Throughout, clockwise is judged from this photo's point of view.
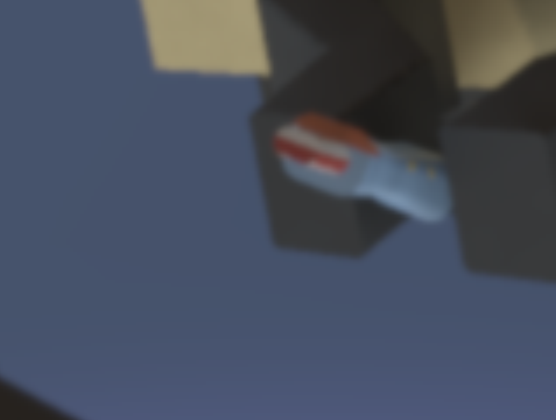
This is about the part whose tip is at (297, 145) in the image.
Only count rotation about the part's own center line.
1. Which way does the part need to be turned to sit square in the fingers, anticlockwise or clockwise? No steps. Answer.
anticlockwise
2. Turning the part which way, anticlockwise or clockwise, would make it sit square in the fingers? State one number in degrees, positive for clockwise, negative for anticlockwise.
-15
